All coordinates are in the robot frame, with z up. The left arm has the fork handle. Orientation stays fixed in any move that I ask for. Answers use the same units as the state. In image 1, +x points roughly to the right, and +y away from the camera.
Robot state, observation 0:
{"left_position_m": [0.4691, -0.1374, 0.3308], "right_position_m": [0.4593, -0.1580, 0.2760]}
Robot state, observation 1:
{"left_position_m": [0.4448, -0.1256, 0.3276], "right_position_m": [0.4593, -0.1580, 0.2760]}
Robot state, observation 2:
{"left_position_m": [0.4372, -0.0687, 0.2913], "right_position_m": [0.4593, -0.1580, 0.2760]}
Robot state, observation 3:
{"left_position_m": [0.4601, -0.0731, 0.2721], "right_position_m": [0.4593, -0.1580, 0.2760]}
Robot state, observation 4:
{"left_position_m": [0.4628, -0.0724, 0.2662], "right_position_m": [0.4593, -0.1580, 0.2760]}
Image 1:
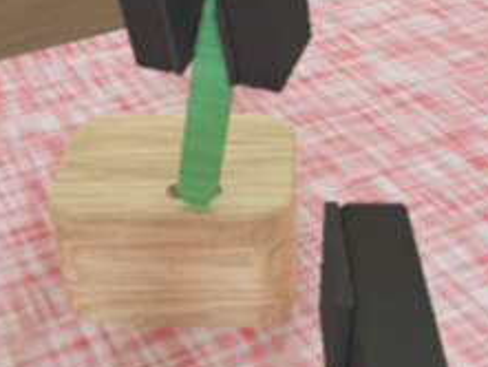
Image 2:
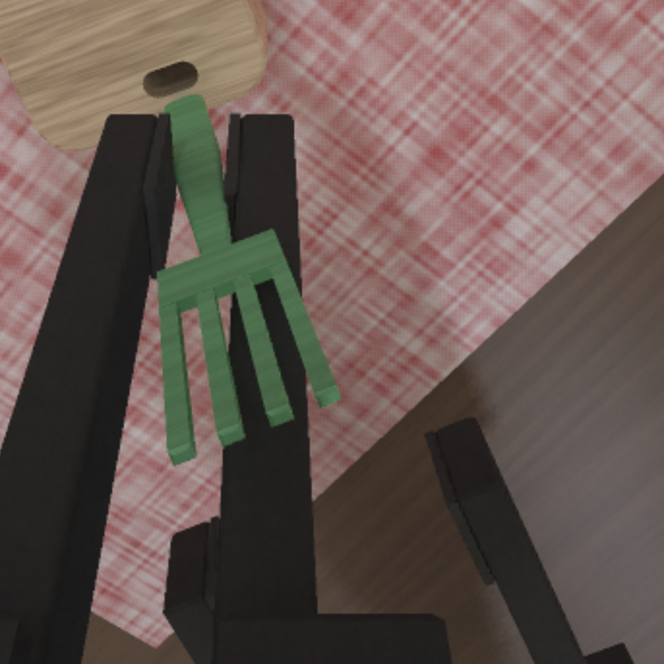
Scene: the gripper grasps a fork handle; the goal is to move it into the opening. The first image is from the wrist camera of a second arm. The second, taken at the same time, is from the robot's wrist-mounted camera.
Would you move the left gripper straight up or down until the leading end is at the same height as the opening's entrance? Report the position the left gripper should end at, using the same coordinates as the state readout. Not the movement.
[0.4628, -0.0724, 0.2655]
